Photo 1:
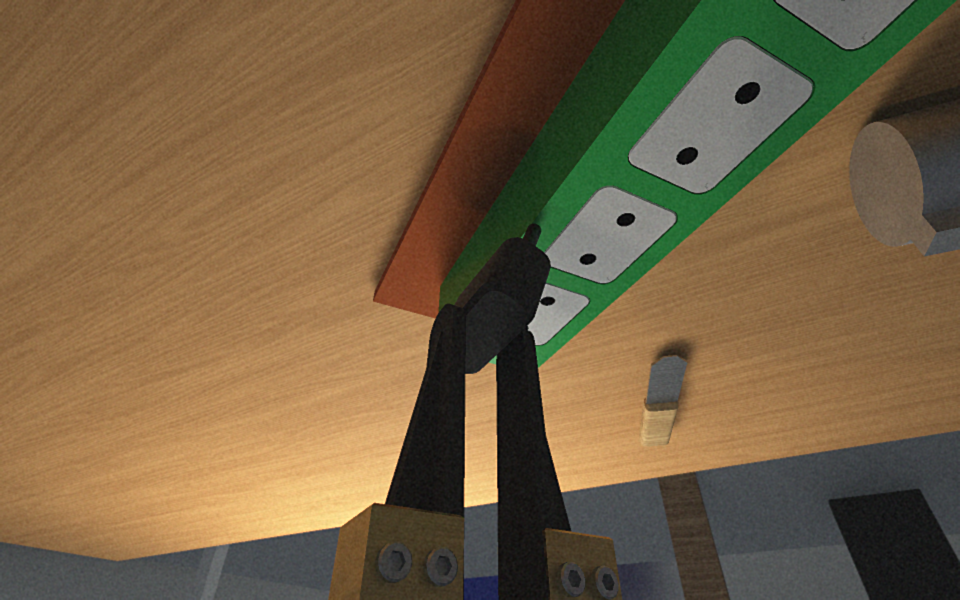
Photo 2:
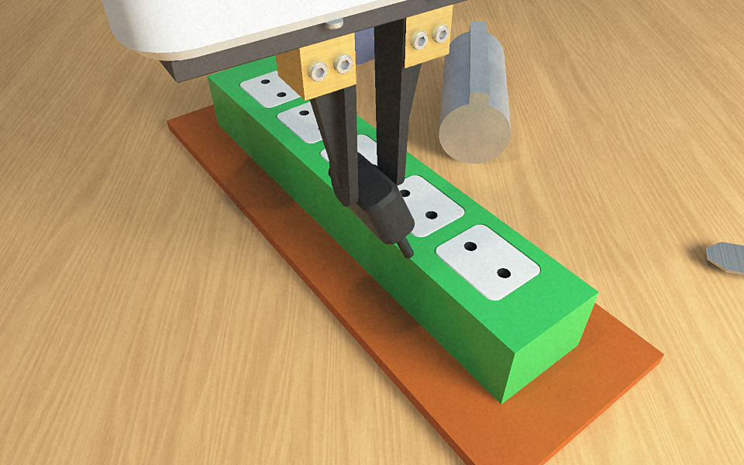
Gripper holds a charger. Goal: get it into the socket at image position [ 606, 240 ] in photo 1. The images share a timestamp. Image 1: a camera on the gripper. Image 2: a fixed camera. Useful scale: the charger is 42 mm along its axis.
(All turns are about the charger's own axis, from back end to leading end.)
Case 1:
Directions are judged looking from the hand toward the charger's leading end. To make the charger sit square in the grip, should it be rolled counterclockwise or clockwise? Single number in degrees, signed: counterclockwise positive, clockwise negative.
1

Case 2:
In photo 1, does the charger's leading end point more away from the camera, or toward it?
Away
